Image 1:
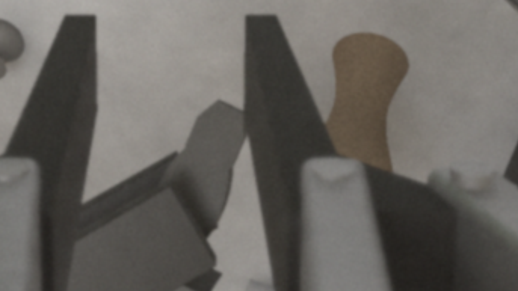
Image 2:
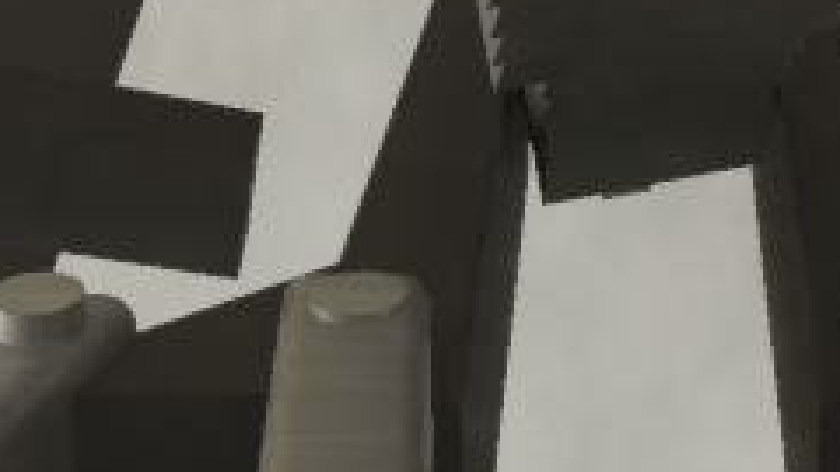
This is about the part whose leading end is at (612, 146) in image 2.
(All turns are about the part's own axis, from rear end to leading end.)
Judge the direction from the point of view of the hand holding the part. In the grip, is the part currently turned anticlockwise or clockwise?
anticlockwise
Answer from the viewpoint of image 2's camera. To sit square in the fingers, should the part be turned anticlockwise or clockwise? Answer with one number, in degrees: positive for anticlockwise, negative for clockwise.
-11
